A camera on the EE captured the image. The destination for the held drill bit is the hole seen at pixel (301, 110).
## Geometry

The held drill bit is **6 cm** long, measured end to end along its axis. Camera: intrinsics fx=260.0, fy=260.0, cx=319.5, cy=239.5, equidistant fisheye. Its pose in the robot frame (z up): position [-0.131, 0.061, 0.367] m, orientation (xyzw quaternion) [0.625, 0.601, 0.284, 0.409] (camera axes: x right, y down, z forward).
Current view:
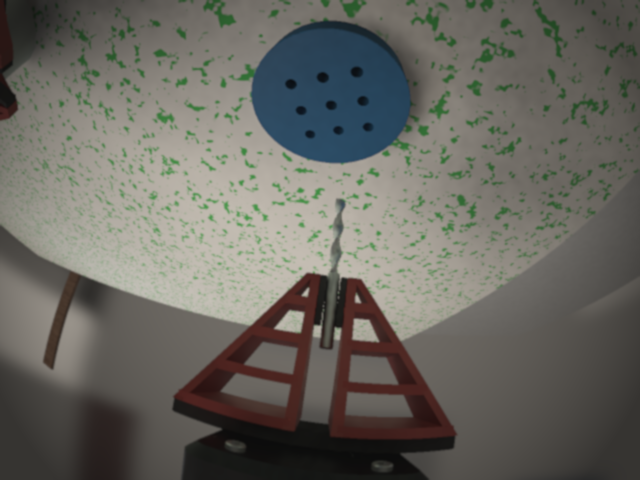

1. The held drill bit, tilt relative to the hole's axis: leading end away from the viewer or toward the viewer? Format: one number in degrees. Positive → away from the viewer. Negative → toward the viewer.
-1
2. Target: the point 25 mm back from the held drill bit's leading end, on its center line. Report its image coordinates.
x=335, y=254
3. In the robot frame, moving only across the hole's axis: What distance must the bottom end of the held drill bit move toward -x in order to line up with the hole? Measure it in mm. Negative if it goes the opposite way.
+26.5
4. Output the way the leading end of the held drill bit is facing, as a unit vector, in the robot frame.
[-0.02, -0.02, -1.00]
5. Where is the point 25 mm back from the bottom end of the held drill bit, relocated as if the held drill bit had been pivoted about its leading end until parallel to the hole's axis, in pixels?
x=334, y=253
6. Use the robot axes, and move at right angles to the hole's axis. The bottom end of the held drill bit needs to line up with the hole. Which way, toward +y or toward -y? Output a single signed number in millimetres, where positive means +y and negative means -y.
-18.0
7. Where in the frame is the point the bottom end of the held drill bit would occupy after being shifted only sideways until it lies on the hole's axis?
x=285, y=152
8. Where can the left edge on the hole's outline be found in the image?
x=295, y=109
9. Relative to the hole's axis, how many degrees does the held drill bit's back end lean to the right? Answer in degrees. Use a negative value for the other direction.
+1
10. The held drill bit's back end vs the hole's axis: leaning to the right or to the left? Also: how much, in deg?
1° right
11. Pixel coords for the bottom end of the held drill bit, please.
x=340, y=200
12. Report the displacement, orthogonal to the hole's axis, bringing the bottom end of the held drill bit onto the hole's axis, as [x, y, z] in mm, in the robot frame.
[-26.5, -18.0, 0.0]
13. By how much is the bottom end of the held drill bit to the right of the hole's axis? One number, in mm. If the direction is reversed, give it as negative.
+24.5
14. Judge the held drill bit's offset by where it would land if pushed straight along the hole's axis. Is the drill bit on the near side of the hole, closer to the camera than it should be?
No
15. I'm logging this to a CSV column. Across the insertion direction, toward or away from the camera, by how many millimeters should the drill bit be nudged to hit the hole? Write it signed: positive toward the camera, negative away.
20.6
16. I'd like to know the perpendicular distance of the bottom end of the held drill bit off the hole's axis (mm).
32.0
